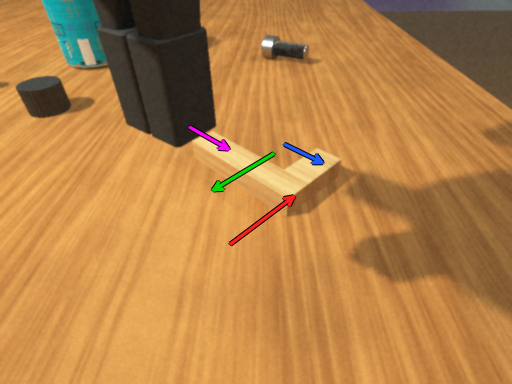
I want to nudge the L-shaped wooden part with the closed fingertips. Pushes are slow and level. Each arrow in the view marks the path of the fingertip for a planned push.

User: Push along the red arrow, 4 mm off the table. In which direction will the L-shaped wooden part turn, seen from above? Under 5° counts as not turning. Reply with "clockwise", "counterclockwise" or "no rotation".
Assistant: counterclockwise
